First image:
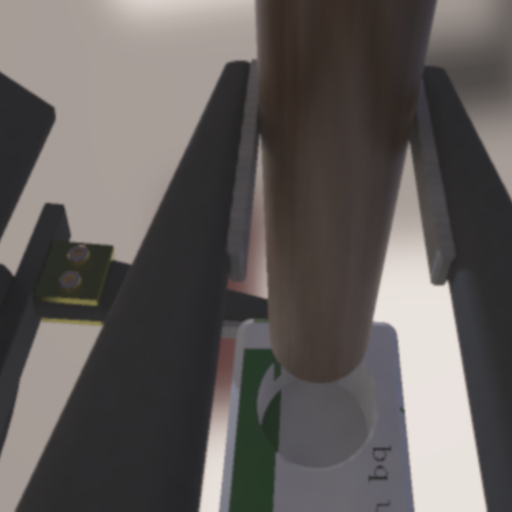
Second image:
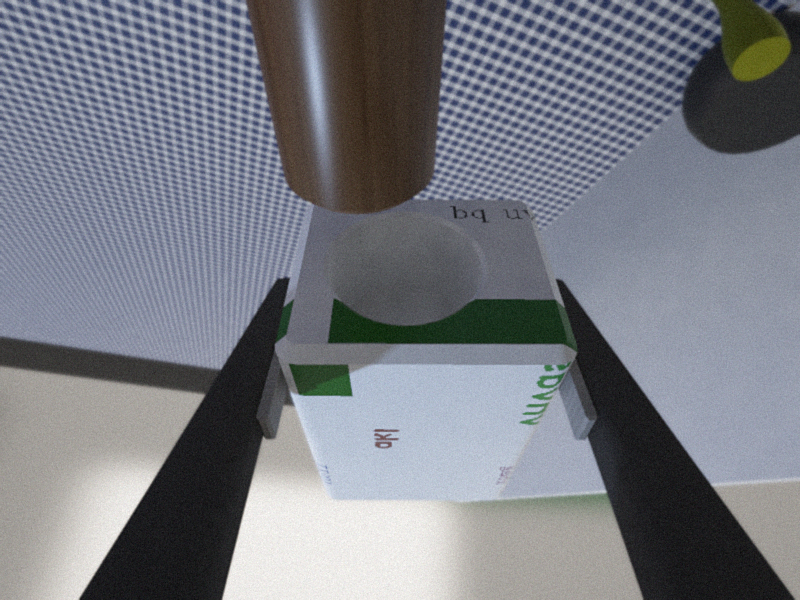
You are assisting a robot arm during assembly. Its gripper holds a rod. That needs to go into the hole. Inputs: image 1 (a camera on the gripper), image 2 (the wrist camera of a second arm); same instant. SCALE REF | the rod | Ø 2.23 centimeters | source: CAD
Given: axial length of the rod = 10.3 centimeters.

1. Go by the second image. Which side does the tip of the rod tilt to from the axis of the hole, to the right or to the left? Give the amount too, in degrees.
0 deg
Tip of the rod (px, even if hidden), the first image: [319, 336]
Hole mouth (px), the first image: [316, 400]
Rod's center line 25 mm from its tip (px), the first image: [323, 276]
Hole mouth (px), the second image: [405, 261]
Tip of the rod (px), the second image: [360, 176]
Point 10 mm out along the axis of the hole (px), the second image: [406, 217]
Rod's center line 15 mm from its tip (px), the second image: [353, 73]
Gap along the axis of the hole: 18 mm
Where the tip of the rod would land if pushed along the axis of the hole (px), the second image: [366, 262]
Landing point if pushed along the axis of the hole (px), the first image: [316, 370]
